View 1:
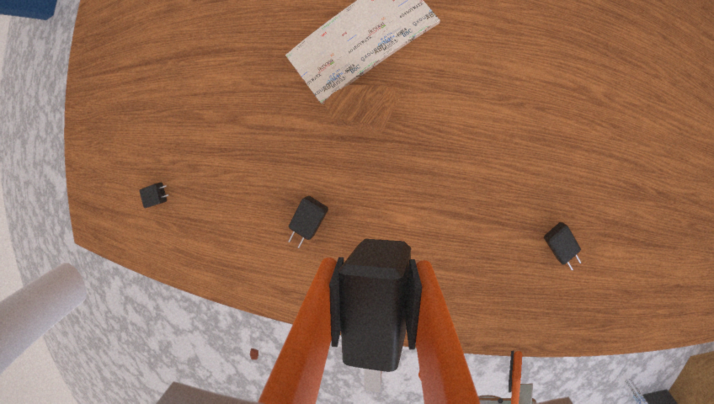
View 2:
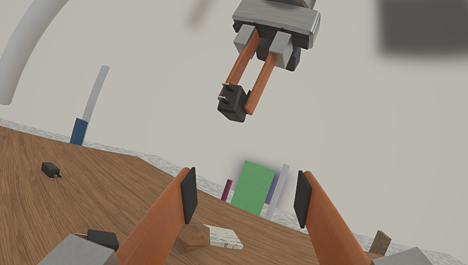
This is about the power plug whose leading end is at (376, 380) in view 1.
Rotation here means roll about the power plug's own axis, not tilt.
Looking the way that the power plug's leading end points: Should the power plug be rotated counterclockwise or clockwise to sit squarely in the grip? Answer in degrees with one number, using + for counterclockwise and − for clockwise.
11

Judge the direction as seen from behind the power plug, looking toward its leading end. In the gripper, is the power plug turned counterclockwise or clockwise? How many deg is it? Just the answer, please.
clockwise, 11°

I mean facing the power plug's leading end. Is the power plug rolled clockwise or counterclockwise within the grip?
counterclockwise

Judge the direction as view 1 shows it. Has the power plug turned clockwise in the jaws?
yes
